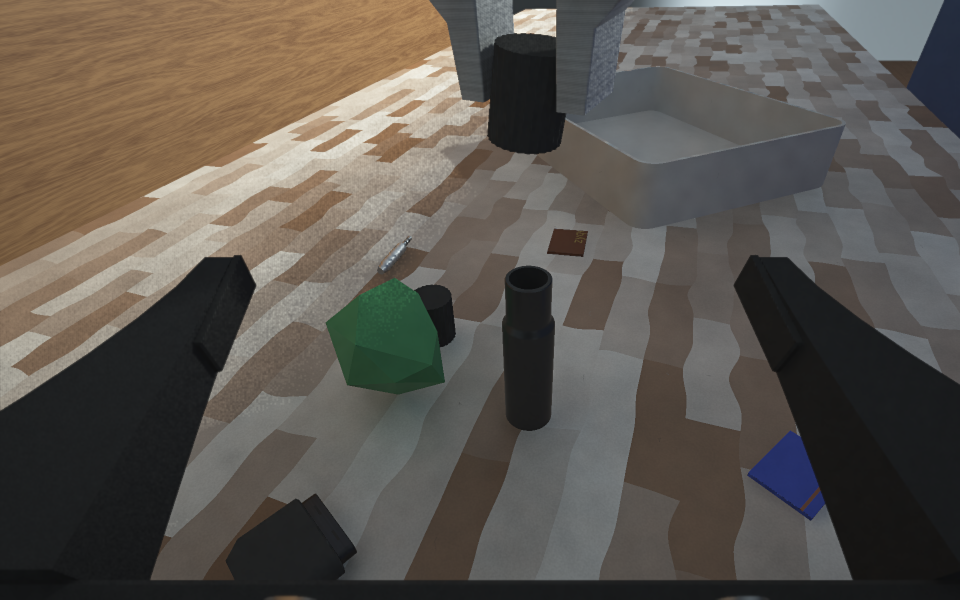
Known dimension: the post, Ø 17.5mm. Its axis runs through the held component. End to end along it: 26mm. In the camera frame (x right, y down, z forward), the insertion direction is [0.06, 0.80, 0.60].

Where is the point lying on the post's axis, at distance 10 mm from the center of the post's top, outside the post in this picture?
(528, 254)

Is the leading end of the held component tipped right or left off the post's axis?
Left

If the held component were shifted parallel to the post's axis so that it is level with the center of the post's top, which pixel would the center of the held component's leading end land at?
(524, 278)

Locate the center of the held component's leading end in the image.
(524, 137)

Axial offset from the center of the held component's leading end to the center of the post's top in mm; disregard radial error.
51.8 mm

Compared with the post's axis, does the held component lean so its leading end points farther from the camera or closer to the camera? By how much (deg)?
4.4° farther

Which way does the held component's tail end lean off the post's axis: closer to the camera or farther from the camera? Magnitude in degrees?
4.4° closer

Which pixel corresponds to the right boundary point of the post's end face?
(552, 277)

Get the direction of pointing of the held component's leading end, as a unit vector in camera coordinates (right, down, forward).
[-0.06, 0.75, 0.66]

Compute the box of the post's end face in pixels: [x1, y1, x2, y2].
[504, 265, 552, 292]

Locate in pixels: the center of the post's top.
(528, 278)

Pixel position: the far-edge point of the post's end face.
(528, 265)
